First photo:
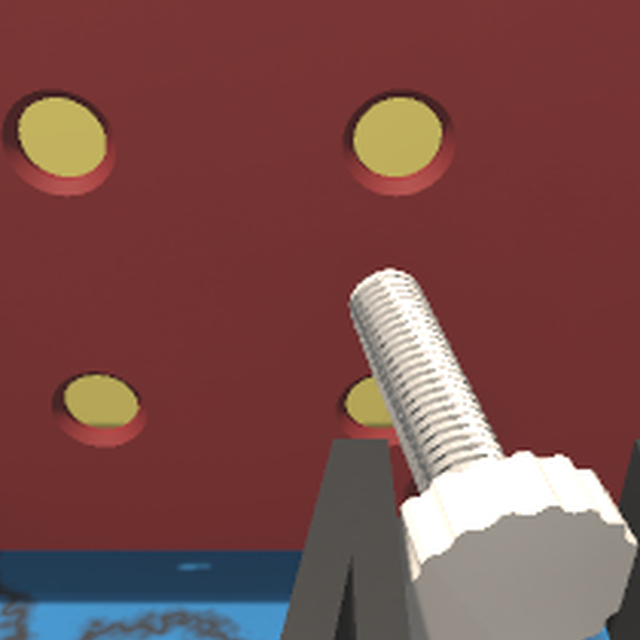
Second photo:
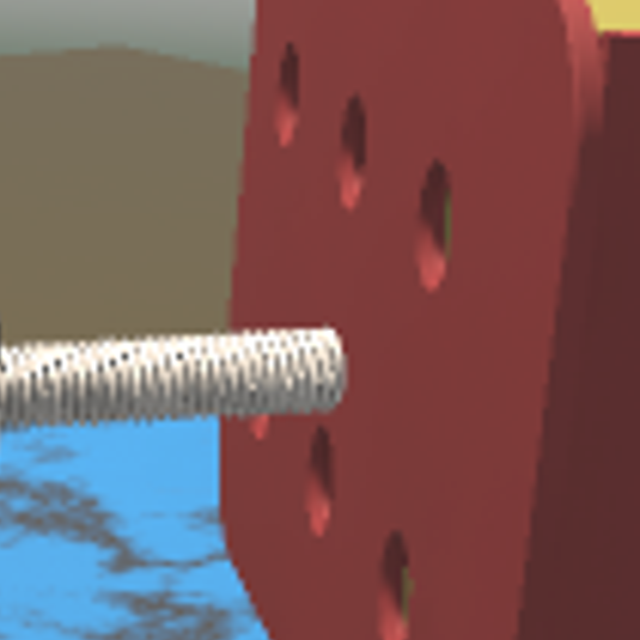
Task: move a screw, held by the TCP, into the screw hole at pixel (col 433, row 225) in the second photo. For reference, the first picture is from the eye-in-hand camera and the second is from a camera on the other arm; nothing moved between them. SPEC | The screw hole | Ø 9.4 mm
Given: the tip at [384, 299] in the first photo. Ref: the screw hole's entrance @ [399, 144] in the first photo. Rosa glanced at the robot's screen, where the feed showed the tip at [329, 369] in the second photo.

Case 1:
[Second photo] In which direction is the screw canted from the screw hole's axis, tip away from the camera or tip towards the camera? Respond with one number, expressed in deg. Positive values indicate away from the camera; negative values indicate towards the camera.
10
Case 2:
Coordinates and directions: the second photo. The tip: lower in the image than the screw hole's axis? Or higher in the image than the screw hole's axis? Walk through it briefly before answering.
Tip at [329, 369], screw hole at [433, 225]
Gap along the axis ≈ 7.8 mm
Pushed straight in, it lands at [414, 372]
Its miss has a component of 148.1 px down in the image
Scale that way ≈ 10.91 px/mm
Offset = 148.1 / 10.91 = 13.6 mm
Answer: lower
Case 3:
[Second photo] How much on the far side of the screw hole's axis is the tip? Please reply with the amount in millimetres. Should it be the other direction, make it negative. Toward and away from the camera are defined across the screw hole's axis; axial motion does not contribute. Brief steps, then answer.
The second photo: tip at [329, 369], screw hole at [433, 225]
The first photo: tip at [384, 299], screw hole at [399, 144]
Let g be the gap along the axis, d the offset away from the second photo's camera, and s the offset downward in the second photo
s ≈ 13.6 mm
In the second photo it looks 8.6 mm out along the axis: 0.97 g + 0.25 d - 0.01 s = 8.6
In the first photo it looks -4.7 mm across the axis (right is positive): -1.0 d - 0.01 s = -4.7
Solving: g = 7.8 mm, d = 4.6 mm
Answer: 4.6
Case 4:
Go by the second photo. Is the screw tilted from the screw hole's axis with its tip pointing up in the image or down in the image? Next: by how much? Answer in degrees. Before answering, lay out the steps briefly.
Tip at [329, 369]
30 mm back along its center line: [16, 387]
If it were straight, that would be at [6, 358]
The difference has a component of 26.5 px down in the image
At about 10.87 px/mm, that's 26.5 / 10.87 = 2.4 mm
Its rear end leans asin(2.4 / 30) = 5° that way, so its tip points up in the image
Answer: 5° up
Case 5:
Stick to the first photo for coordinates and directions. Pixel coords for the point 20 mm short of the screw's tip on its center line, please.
[439, 423]
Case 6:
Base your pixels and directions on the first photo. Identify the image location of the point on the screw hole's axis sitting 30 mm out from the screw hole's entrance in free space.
[429, 295]
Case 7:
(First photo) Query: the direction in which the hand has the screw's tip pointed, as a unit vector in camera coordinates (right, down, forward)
[-0.18, -0.58, 0.79]
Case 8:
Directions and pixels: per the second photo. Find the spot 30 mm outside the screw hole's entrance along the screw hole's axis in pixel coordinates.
[103, 213]
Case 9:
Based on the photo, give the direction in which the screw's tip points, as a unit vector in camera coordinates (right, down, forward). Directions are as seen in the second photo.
[0.99, -0.06, 0.15]
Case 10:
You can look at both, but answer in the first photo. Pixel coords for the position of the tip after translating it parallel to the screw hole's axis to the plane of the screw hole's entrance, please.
[379, 263]
